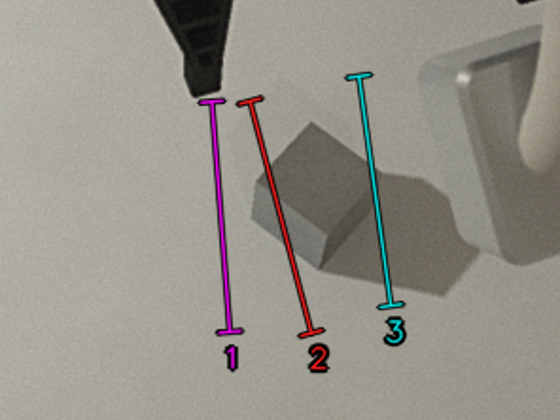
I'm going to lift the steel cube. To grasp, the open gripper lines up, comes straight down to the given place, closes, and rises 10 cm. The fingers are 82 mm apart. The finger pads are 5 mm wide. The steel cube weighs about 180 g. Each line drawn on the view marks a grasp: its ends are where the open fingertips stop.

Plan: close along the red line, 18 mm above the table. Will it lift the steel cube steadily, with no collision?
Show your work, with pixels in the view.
Open fingertips: (250, 101) and (311, 333)
Way in: clear.
The fingers overlap it by 10 mm from their tips.
They only catch its edge, so the first finger pushes it aside.
Answer: No.
